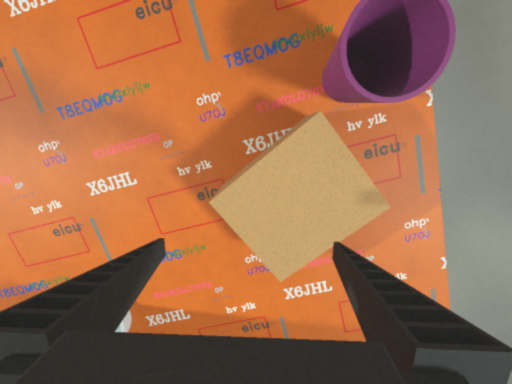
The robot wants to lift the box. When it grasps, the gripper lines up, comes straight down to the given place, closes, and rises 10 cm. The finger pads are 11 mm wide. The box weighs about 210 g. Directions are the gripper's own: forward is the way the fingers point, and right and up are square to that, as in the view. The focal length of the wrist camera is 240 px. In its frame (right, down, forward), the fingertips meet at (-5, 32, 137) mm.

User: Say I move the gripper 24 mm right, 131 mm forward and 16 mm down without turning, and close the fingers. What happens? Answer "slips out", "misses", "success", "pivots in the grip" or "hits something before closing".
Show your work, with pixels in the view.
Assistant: Open fingertips: (235, 204) and (322, 205)
Their height above the table: 16 mm
Way in: a finger hits the box at (225, 214).
Answer: hits something before closing
